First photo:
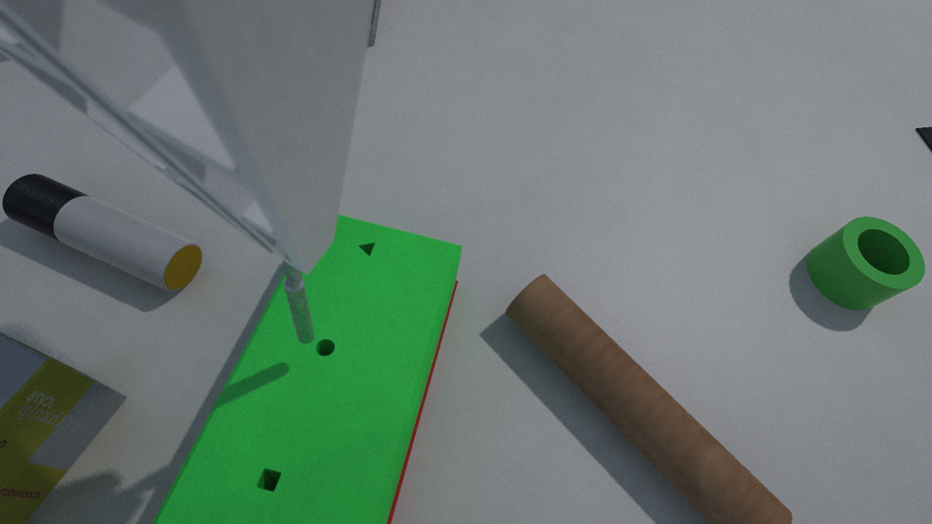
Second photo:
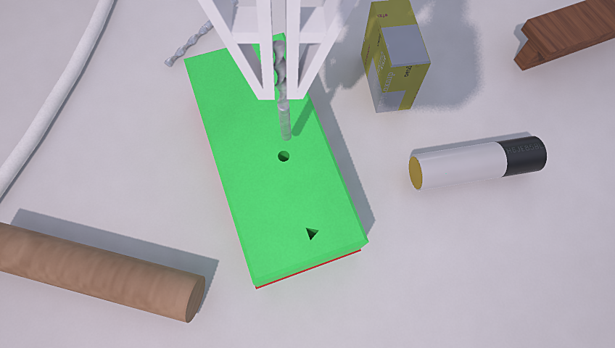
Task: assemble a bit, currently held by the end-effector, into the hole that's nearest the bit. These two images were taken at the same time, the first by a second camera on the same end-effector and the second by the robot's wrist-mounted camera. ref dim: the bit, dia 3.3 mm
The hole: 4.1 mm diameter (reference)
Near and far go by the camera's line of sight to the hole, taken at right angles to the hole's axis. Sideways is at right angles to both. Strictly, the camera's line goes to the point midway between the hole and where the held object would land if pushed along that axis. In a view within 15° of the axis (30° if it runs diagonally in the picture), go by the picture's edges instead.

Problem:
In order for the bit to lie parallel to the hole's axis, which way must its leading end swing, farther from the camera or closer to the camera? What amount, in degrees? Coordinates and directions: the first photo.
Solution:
Closer, 1 deg

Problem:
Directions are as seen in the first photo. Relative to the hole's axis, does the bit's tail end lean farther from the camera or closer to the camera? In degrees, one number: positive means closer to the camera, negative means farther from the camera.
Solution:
1

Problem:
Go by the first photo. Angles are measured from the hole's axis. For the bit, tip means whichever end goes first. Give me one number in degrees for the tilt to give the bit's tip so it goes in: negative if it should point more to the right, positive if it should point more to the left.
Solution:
-2°

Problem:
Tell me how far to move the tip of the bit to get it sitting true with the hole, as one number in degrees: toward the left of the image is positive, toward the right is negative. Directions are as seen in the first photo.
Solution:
-2°

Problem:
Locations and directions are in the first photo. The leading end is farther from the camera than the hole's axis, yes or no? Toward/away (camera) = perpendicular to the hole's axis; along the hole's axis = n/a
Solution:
No

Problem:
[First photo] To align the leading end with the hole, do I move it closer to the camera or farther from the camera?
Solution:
Farther
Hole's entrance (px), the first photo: (325, 347)
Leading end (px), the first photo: (306, 337)
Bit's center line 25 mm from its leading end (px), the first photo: (291, 273)
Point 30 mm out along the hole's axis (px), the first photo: (306, 275)
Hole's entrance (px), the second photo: (283, 156)
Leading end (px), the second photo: (286, 136)
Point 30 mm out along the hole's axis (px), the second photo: (283, 116)
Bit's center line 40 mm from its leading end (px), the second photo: (279, 67)
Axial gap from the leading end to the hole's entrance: 10 mm
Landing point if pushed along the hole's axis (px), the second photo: (286, 147)
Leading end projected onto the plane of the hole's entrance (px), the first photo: (312, 356)
